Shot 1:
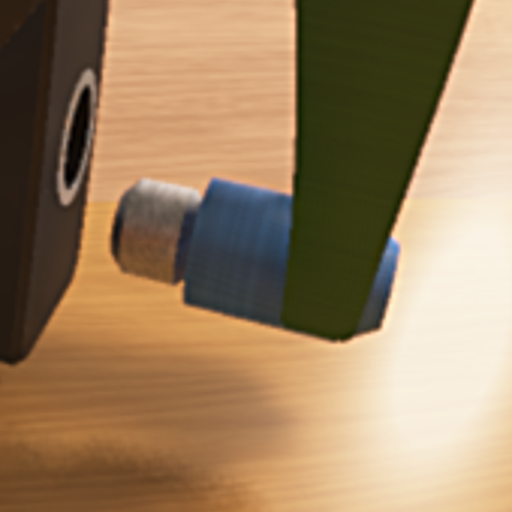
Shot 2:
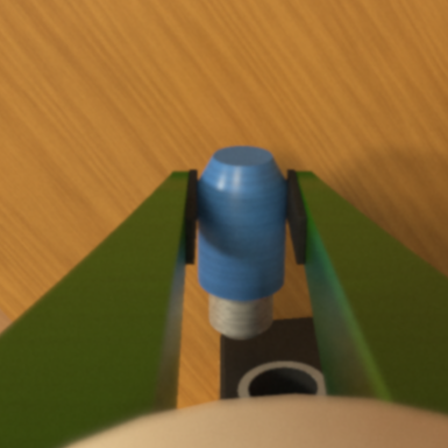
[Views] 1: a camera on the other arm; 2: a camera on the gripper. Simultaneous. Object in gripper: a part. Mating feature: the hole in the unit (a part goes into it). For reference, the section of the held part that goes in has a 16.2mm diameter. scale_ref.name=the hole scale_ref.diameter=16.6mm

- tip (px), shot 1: (120, 222)
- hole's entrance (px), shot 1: (78, 137)
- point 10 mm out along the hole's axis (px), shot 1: (141, 150)
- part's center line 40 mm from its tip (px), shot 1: (352, 278)
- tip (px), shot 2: (240, 326)
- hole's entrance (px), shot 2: (282, 387)
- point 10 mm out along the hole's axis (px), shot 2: (280, 351)
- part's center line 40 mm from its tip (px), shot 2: (242, 181)
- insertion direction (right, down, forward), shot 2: [0.08, 0.95, 0.31]
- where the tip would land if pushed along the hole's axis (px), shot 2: (242, 350)
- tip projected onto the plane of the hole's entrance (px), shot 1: (80, 213)

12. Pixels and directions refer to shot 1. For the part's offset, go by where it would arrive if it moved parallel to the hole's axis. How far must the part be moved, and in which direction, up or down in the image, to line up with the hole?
12.0 mm up

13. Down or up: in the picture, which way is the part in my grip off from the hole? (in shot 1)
down

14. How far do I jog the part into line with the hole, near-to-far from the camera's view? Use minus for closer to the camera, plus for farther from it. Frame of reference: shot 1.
-14.8 mm

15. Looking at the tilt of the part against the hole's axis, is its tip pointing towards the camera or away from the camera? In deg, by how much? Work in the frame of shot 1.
away, 5 deg

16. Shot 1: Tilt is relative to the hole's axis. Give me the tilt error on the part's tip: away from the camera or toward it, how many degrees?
Away from the camera, 5°
